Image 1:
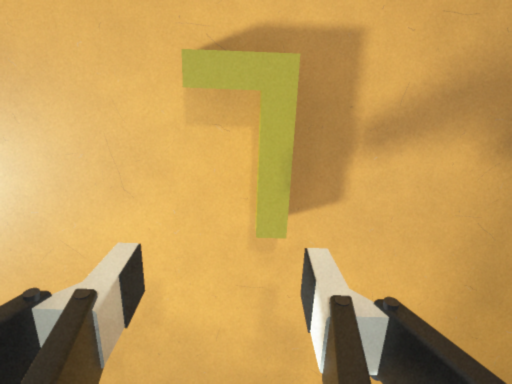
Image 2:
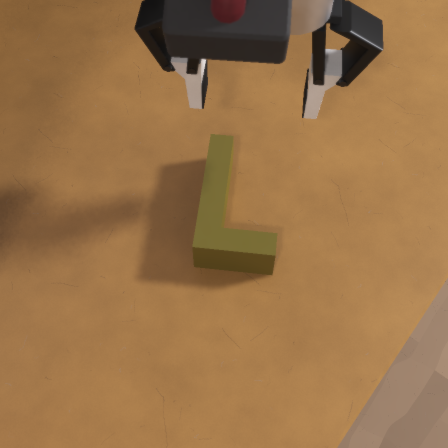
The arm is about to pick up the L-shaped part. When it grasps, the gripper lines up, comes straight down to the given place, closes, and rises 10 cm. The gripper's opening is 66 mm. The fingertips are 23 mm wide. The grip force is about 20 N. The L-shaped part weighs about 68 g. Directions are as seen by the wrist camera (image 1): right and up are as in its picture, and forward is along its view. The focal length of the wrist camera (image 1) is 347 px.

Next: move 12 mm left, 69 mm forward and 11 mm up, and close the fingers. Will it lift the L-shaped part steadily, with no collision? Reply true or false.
false

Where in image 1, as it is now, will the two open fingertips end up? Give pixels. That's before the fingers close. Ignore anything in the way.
(160, 224) and (267, 227)

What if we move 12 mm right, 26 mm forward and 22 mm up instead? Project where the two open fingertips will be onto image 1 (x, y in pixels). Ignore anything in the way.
(185, 211) and (319, 215)

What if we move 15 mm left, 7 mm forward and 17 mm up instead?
(113, 223) and (266, 228)

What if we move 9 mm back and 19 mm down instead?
(136, 321) and (305, 325)

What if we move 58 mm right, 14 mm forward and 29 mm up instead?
(281, 198) and (424, 202)

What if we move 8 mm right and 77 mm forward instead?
(195, 241) and (299, 244)
